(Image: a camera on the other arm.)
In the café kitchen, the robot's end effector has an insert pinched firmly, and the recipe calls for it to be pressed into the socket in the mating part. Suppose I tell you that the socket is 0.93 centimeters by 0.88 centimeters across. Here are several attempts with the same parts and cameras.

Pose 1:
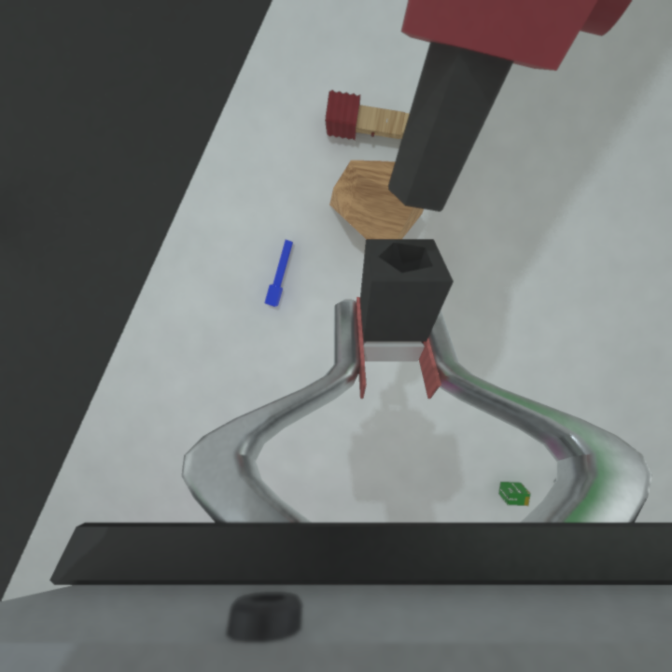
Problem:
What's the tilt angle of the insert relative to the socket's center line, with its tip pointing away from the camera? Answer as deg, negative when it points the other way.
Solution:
-3
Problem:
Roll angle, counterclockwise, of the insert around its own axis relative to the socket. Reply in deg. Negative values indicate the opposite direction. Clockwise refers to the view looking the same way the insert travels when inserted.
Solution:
-17
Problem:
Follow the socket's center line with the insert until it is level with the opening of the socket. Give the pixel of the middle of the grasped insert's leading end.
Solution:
(404, 250)
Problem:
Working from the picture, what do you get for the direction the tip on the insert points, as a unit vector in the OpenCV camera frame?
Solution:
[-0.16, 0.63, 0.76]

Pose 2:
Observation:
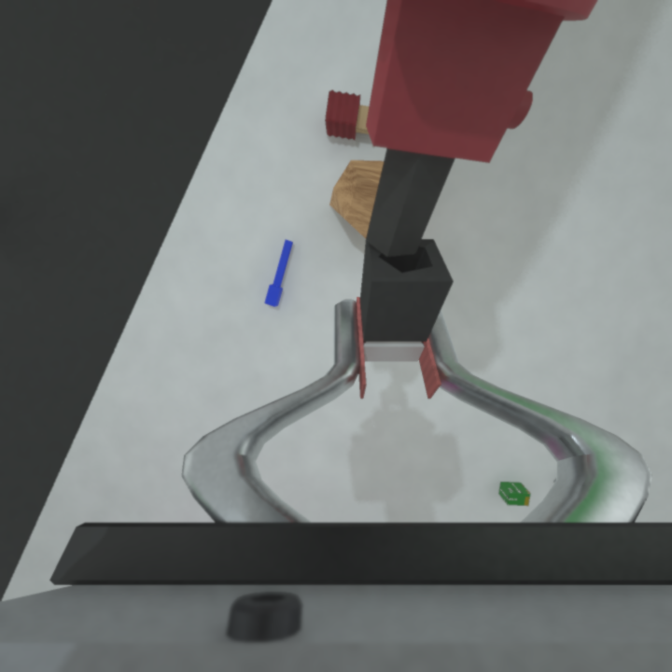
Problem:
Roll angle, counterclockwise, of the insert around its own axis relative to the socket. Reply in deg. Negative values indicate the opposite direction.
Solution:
1
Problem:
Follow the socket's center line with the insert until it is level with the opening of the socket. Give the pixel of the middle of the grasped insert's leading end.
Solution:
(390, 246)
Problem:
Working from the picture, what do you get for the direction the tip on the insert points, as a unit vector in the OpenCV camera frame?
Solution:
[-0.12, 0.62, 0.77]

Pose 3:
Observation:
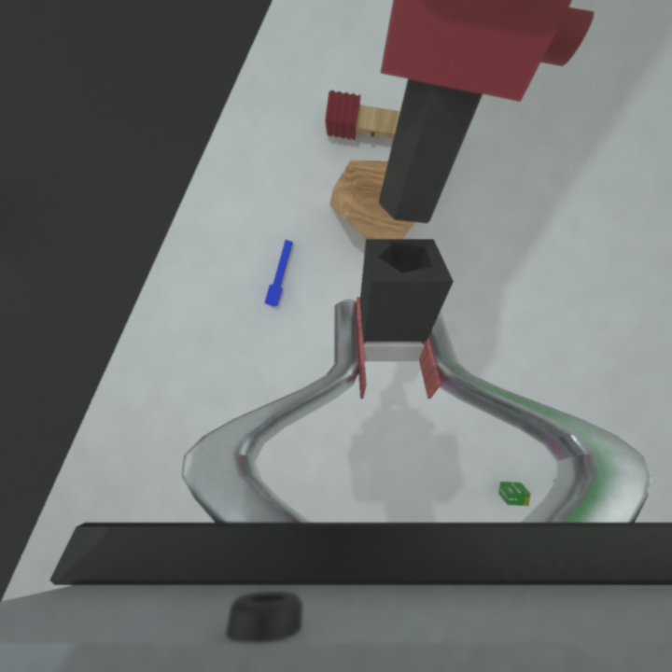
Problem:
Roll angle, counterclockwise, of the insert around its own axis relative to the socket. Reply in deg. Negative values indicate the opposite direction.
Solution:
-16
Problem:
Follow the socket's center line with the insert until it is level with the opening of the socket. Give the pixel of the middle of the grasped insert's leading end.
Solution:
(398, 246)
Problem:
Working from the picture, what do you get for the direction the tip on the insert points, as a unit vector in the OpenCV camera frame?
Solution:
[-0.12, 0.63, 0.77]

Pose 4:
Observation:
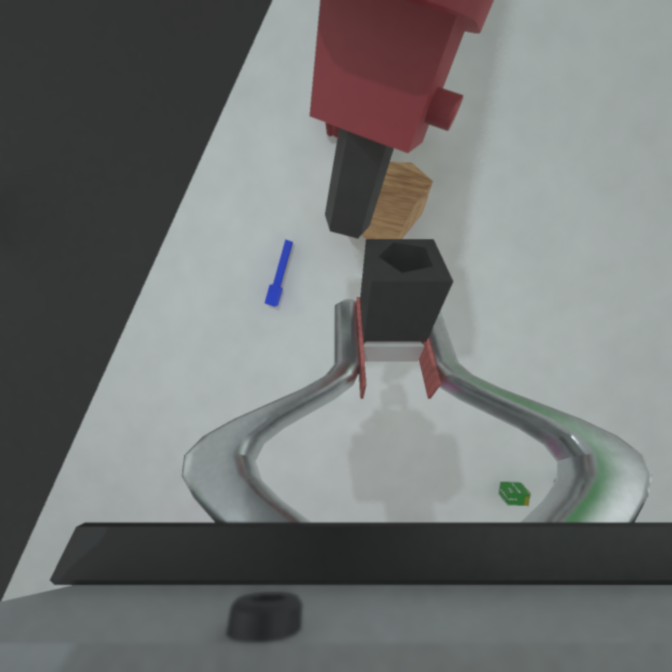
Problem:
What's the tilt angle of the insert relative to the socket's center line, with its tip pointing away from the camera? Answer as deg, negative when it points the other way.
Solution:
-2
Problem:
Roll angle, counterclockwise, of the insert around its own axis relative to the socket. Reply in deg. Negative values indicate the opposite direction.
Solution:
-25
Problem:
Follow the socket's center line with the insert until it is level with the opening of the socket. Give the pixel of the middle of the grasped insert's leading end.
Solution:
(345, 231)
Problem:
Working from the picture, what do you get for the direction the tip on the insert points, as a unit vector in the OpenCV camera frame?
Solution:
[-0.20, 0.62, 0.76]

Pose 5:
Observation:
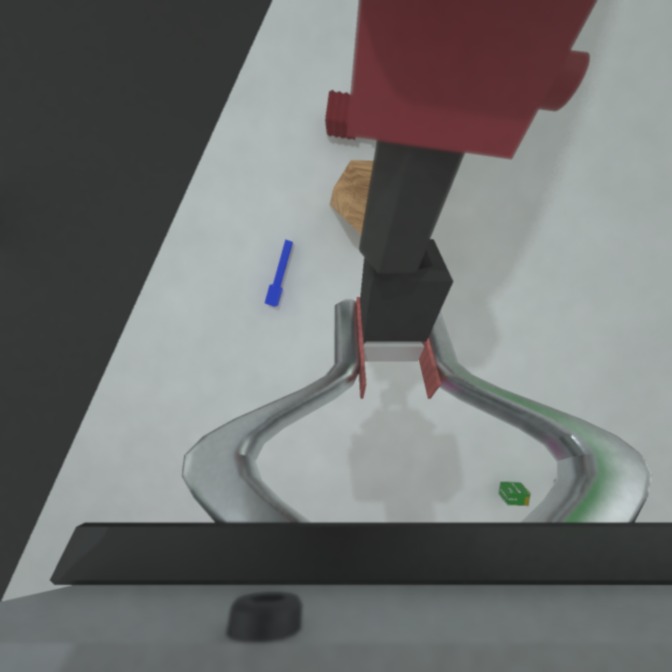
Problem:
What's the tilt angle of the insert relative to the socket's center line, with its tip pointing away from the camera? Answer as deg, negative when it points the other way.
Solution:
1
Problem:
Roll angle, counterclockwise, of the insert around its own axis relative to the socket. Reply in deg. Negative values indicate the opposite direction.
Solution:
-9
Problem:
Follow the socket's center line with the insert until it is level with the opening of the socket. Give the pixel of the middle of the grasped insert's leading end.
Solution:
(386, 276)
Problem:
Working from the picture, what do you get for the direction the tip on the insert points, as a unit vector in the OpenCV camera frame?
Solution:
[-0.07, 0.61, 0.79]
